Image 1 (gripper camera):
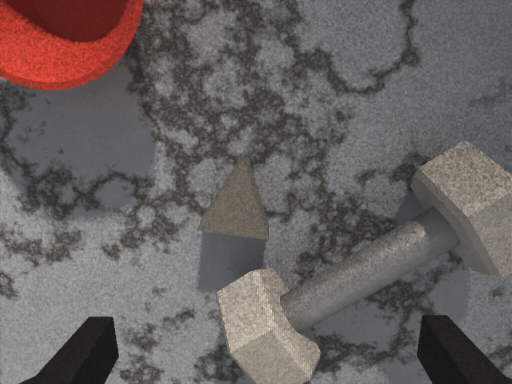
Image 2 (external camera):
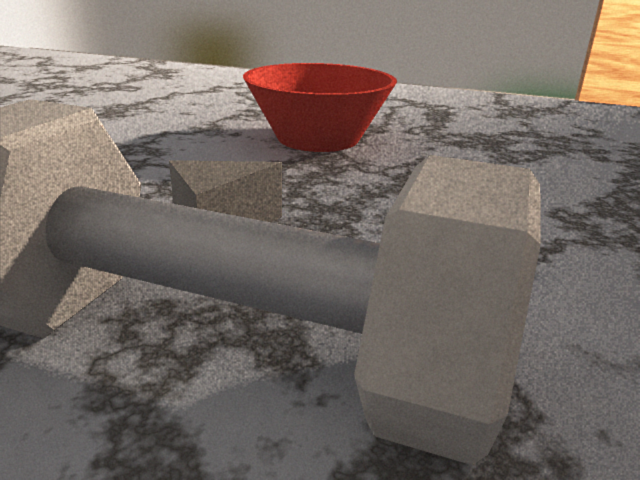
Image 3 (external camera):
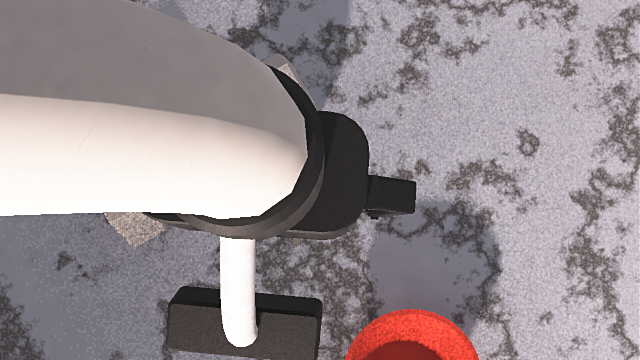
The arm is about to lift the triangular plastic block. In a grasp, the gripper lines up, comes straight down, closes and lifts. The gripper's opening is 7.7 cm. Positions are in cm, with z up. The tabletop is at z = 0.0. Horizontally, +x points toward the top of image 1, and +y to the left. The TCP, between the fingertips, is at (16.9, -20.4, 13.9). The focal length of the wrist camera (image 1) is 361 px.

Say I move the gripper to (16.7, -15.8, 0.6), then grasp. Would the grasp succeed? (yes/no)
no
